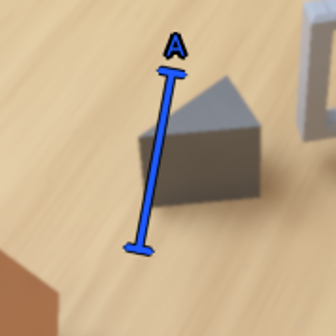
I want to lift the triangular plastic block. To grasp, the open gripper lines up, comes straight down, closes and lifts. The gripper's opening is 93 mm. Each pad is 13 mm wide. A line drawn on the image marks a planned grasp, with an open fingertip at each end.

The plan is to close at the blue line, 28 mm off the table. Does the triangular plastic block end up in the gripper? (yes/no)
yes
